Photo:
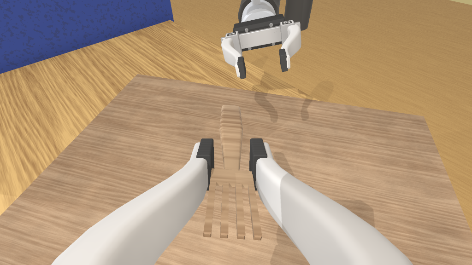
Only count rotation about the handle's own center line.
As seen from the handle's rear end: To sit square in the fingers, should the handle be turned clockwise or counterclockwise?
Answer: counterclockwise
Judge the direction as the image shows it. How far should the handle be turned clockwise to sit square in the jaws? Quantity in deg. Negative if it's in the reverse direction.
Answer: -5
